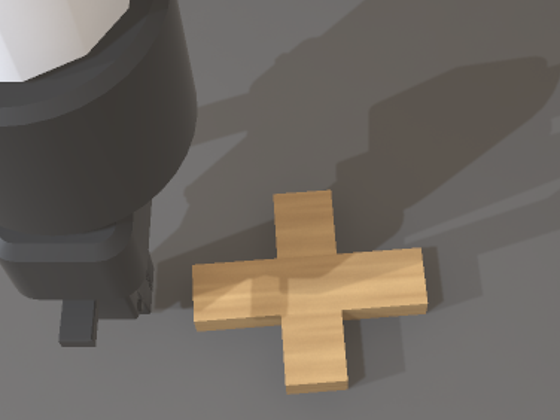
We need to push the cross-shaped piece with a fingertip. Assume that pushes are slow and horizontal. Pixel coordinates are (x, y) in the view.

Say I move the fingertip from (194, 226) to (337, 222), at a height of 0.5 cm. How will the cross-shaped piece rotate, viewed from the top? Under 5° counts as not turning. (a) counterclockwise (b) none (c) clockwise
c
